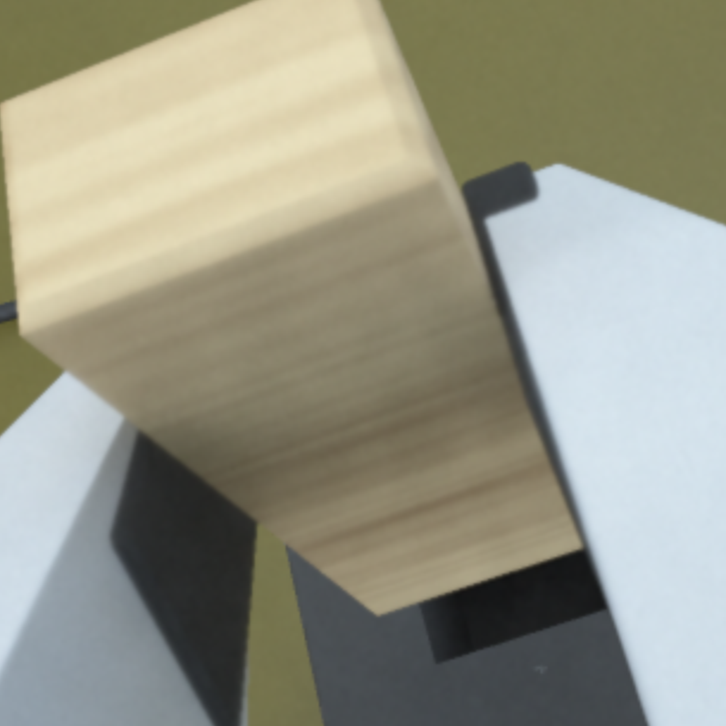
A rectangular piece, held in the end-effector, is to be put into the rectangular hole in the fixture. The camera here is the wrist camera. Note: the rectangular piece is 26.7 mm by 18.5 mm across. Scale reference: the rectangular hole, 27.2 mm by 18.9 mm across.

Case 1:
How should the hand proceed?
It's lined up and straight, so slide it straight in.
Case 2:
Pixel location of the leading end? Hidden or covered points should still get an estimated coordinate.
(465, 506)
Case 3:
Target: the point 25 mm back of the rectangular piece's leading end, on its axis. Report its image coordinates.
(415, 436)
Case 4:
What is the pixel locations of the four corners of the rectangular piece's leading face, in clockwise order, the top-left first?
(354, 476), (541, 411), (586, 538), (387, 604)
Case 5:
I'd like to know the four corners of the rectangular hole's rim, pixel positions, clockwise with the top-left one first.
(399, 532), (578, 471), (626, 602), (435, 664)
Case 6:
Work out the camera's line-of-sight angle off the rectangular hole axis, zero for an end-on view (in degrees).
16
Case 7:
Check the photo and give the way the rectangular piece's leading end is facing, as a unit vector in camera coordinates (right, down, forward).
[0.29, 0.49, 0.82]
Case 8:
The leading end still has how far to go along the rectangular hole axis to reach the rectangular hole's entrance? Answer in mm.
29.8 mm
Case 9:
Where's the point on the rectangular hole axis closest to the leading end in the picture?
(464, 505)
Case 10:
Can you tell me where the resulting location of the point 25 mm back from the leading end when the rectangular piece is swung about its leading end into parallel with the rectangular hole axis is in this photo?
(415, 436)
